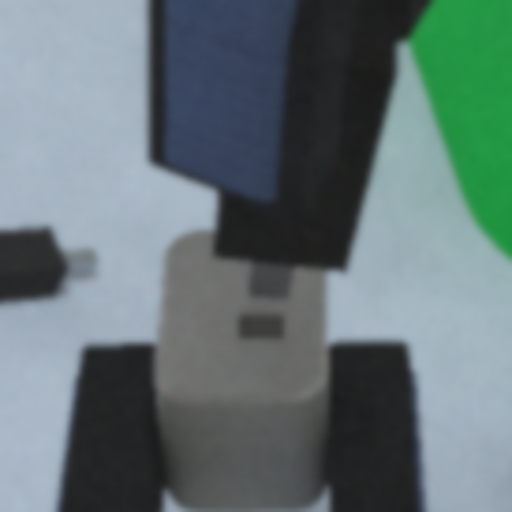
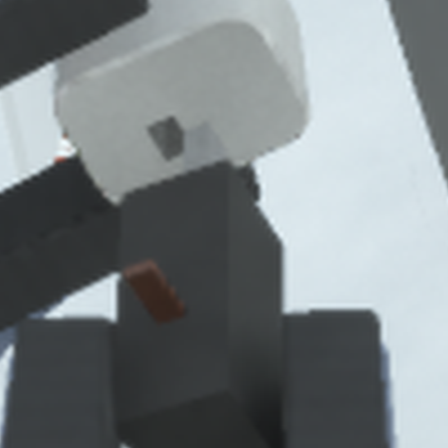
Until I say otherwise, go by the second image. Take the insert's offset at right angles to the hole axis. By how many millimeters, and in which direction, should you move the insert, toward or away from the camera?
0.8 mm away from the camera

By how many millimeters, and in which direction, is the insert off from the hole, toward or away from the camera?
0.8 mm toward the camera

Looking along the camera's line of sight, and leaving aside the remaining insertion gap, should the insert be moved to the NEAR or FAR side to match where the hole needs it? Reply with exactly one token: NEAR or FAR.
FAR

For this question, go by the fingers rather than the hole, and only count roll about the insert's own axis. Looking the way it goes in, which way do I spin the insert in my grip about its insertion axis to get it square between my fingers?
Clockwise

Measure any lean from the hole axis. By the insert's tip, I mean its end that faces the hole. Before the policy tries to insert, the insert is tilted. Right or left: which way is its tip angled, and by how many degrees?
Right, 2 degrees

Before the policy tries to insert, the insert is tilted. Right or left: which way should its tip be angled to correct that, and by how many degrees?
Left, 2 degrees

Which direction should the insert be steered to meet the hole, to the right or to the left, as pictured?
It should be steered to the left.

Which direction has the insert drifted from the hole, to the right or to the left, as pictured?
It has drifted to the right.

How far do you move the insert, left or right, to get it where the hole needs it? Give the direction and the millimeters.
3.1 mm left

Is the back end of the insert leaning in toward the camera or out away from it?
away

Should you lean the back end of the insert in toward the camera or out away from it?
toward

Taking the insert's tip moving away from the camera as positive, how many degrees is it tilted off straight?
-11°
